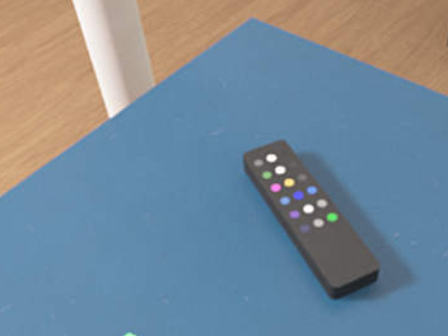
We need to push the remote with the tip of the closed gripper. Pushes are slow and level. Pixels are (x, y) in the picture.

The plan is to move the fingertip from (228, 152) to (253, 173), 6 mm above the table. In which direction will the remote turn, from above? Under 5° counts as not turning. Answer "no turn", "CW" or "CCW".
no turn
